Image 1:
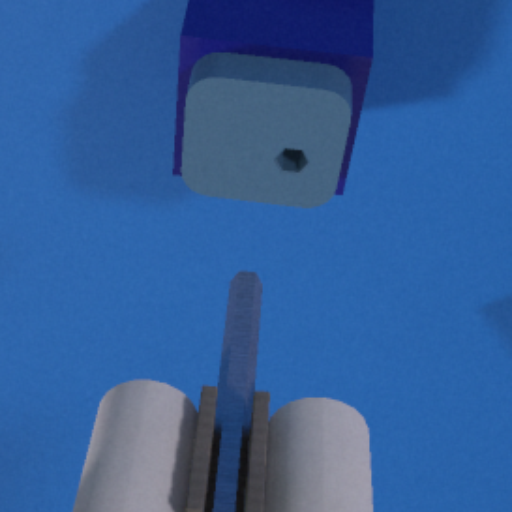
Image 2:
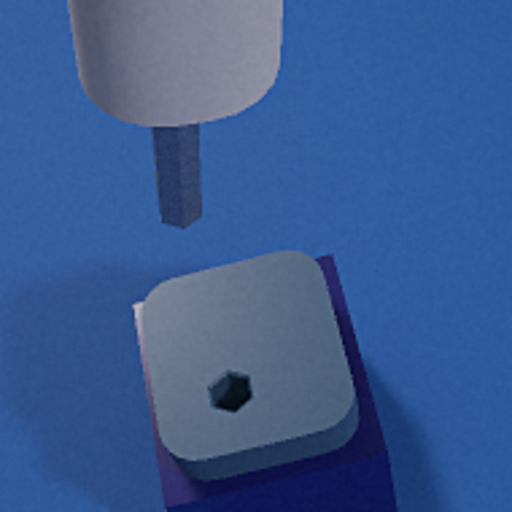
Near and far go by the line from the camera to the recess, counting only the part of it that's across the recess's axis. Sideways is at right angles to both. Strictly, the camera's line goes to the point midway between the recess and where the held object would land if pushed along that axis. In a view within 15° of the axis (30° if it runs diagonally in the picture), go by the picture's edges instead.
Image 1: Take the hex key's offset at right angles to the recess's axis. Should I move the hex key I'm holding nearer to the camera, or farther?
I should move it farther.
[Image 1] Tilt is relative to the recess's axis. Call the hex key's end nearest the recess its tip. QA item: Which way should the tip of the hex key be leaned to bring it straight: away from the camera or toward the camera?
The tip should be leaned 11° toward the camera.
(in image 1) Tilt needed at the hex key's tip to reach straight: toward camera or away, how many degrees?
Toward, 11°
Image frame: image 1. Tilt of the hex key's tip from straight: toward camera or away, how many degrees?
Away, 11°
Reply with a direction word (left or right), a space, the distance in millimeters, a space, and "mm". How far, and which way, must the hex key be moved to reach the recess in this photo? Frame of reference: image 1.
right 5.2 mm
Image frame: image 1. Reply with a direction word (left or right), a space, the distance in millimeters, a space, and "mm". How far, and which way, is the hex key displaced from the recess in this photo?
left 5.2 mm
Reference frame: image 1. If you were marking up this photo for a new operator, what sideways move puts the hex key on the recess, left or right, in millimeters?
Right, 5.2 mm
